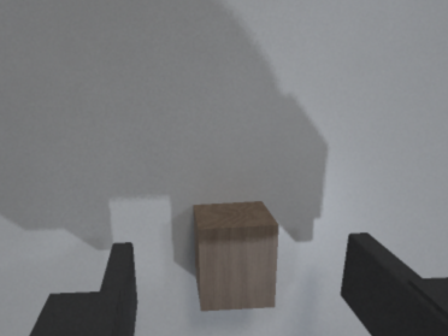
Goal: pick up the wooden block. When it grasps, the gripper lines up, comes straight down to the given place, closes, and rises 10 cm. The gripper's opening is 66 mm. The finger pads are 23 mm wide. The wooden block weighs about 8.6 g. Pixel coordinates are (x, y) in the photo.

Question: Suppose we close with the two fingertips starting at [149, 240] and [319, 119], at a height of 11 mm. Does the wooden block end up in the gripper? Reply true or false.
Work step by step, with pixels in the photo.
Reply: Way in: clear.
The fingers overlap it by 7 mm from their tips.
They meet a corner or a slope.
That's too steep for friction to hold.
Answer: false
